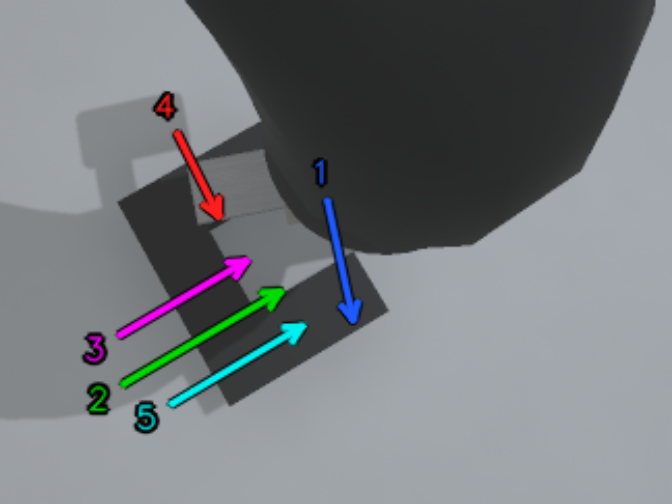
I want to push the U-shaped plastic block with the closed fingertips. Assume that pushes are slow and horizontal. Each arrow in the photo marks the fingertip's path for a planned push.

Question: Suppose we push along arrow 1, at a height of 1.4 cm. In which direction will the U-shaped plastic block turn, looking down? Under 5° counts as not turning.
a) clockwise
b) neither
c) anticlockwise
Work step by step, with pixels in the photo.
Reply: The push goes from [327, 200] to [353, 320].
In the photo, it goes mostly down.
The center of mass is at [240, 263].
The push's line passes right of the center of mass.
Pushing down, right of the center of mass, turns it clockwise.
Answer: a
